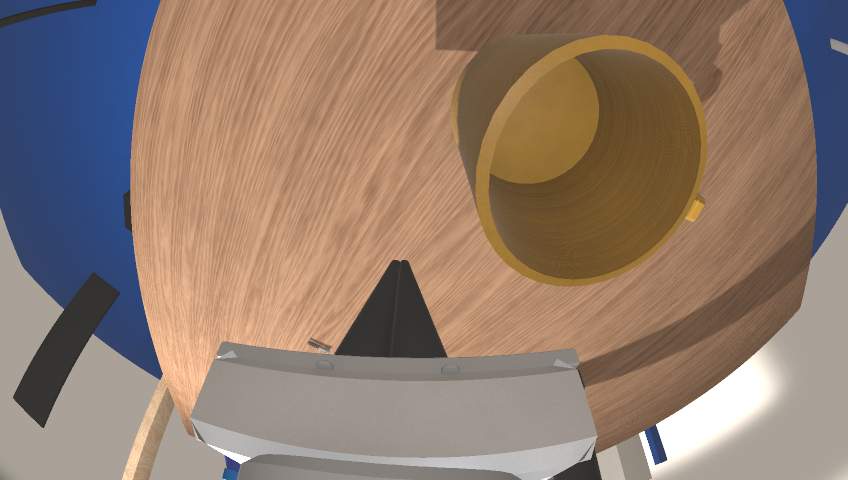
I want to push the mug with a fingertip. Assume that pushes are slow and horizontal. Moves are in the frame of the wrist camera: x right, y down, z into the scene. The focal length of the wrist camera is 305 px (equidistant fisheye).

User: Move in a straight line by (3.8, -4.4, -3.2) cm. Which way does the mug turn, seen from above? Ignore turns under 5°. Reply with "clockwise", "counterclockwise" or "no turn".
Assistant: clockwise

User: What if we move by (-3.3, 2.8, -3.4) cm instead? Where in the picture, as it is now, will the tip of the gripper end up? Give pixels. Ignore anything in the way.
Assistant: (300, 353)

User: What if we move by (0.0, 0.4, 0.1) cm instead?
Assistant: (400, 275)

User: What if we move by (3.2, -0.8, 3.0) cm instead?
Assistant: (466, 245)

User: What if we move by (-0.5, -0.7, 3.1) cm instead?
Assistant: (396, 247)

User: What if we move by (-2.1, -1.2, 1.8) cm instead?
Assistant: (360, 239)

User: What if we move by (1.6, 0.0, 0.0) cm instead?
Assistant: (439, 266)

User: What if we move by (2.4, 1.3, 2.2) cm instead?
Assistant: (451, 288)

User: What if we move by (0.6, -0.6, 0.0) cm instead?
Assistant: (413, 252)
